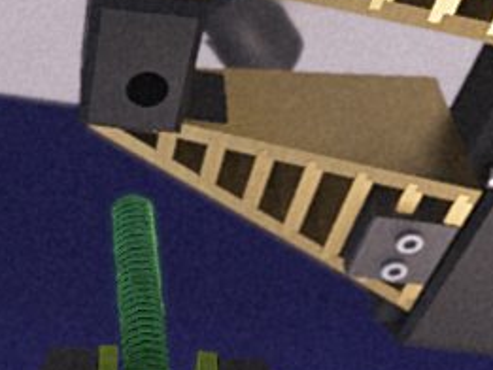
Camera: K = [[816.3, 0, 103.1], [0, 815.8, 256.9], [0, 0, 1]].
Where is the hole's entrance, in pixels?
[147, 89]
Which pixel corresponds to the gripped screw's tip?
[131, 207]
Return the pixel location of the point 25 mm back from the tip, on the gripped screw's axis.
[145, 357]
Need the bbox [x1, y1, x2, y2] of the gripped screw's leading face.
[111, 194, 151, 220]
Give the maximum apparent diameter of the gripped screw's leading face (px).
40 px
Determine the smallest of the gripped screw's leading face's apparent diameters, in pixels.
26 px
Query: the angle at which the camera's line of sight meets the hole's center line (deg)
35.6 degrees
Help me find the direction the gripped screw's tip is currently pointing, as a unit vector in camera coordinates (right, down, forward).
[-0.05, -0.79, 0.61]
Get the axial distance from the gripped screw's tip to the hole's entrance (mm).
30.1 mm
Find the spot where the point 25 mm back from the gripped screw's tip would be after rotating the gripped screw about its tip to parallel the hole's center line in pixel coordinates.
[135, 347]
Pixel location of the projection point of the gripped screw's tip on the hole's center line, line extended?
[153, 212]
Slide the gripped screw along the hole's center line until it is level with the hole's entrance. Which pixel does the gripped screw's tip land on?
[128, 85]
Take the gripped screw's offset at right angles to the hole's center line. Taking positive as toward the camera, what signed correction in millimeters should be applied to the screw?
-1.2 mm
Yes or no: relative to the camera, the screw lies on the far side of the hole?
No
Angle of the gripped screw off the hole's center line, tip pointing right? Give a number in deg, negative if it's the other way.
-2.7
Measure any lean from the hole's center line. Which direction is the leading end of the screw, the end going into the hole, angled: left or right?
left
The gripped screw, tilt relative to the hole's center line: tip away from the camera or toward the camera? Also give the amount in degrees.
Toward, 5.8 degrees
